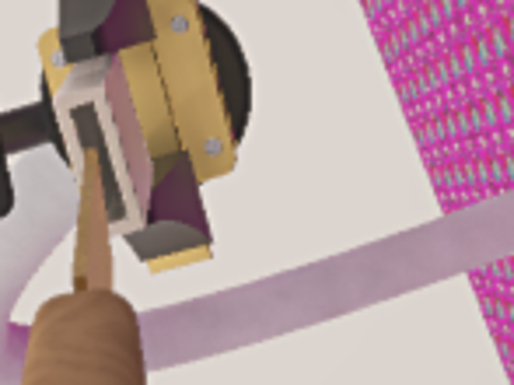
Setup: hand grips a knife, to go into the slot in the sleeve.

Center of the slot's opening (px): (99, 164)

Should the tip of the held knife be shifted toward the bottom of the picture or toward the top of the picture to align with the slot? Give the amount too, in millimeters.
Up, 2 mm

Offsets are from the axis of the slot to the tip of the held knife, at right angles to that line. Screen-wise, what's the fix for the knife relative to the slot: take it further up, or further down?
Take it further up on the screen.
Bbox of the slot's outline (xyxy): [69, 101, 128, 224]
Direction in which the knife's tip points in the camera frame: [-0.02, -0.28, 0.96]

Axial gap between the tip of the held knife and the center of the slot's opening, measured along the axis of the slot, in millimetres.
Hard to tell from nearly end-on: probably 5 to 28 mm. A look from the side would help.
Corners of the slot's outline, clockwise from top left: (69, 108), (93, 101), (128, 218), (105, 224)

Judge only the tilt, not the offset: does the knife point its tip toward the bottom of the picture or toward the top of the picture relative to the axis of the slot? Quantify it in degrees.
Up, 2°
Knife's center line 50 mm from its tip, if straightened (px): (72, 286)
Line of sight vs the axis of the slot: 14°
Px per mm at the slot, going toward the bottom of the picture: 5.4
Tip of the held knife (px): (100, 192)

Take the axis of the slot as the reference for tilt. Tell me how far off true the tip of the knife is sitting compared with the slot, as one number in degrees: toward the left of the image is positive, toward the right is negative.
3°
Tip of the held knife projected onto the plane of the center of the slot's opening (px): (104, 177)

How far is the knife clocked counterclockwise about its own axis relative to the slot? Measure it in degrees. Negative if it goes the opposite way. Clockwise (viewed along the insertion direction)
-8

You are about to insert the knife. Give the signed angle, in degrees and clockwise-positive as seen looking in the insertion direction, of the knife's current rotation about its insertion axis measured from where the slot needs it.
+8°
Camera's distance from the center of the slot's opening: 21.9 cm
